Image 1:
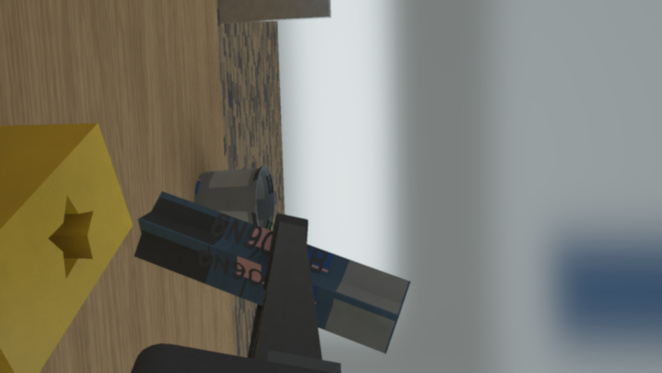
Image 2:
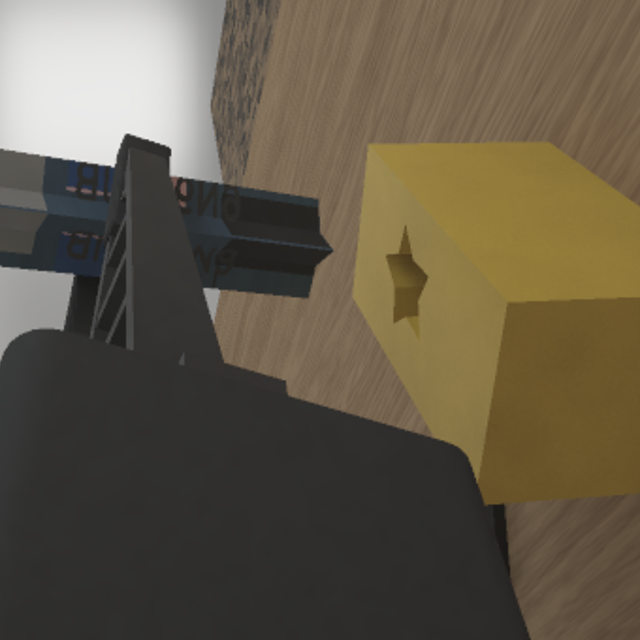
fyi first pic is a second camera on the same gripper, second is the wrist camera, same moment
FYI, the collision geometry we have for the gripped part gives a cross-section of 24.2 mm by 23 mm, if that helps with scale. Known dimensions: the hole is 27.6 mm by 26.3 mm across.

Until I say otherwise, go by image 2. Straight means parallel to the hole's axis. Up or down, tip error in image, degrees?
Down 7.4°
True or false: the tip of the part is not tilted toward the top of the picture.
True
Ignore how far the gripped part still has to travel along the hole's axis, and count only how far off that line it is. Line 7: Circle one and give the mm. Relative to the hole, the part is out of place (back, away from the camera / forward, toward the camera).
Back, away from the camera, 8.2 mm
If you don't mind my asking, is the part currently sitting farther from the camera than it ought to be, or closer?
farther
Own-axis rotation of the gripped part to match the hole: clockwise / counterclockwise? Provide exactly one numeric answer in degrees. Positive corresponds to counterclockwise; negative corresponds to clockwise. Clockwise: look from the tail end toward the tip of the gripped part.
+11.6
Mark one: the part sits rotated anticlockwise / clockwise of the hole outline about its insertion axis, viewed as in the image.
clockwise
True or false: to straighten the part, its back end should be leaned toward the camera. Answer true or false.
false
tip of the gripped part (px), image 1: (152, 225)
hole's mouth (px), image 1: (74, 236)
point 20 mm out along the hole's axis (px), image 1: (130, 236)
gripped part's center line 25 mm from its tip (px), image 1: (216, 249)
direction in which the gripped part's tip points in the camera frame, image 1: [-0.93, -0.32, 0.17]
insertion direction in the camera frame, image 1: [-0.99, 0.01, 0.15]
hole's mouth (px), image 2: (405, 283)
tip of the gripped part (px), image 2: (305, 247)
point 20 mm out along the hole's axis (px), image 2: (325, 286)
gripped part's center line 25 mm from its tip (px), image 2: (215, 235)
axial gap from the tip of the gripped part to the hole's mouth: 22.1 mm
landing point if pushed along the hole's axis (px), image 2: (391, 244)
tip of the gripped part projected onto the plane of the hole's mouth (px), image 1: (93, 225)
